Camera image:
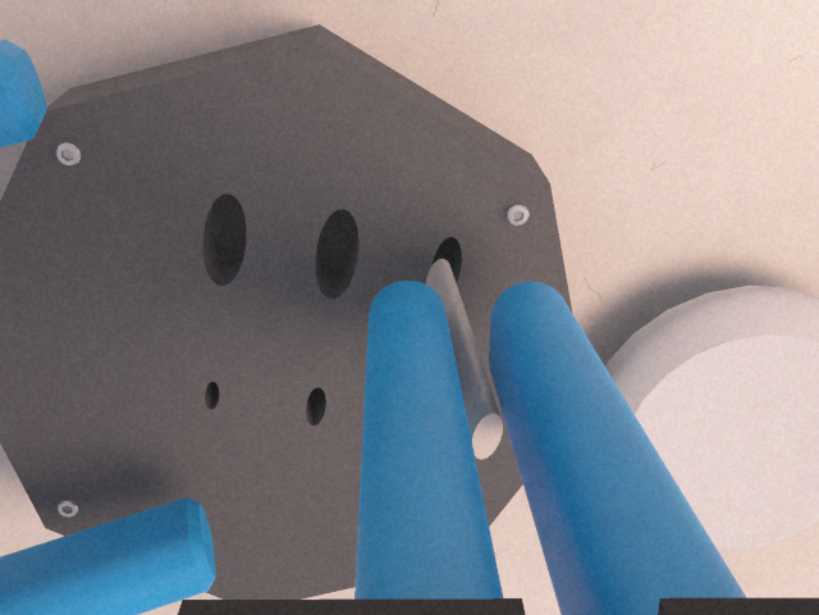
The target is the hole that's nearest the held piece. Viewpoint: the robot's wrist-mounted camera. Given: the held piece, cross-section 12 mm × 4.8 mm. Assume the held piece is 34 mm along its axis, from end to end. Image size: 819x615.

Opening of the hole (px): (446, 268)
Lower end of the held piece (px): (438, 283)
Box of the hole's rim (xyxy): [430, 237, 461, 299]
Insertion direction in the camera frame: [-0.06, -0.44, 0.90]
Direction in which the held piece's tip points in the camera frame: [-0.20, -0.72, 0.67]
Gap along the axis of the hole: 4.3 mm
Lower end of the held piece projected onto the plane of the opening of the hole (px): (436, 273)

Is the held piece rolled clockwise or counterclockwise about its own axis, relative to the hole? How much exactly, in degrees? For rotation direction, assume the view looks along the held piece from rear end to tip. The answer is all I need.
8.5 degrees counterclockwise

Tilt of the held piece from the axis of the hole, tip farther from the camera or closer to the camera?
Closer

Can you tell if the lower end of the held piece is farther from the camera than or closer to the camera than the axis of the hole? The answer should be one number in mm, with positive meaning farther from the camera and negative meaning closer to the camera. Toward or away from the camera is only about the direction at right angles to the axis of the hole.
0.5

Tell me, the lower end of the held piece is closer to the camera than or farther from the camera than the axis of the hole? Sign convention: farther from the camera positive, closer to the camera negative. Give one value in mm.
0.5

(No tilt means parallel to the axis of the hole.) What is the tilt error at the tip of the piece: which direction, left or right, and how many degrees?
Left, 3.7°

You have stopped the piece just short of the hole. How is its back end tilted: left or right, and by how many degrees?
Right, 3.7°

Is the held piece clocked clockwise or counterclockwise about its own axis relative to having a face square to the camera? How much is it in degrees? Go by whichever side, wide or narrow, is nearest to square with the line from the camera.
17.0 degrees clockwise
